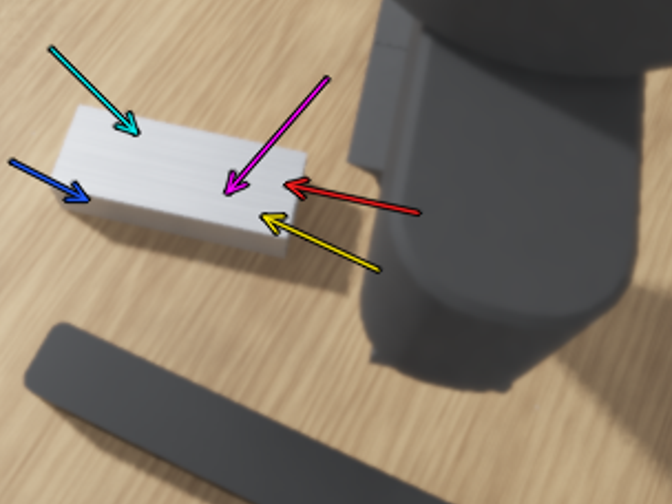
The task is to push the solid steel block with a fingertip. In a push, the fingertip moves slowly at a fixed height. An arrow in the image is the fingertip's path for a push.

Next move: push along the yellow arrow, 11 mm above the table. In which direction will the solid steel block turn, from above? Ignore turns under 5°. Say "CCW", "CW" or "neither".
neither
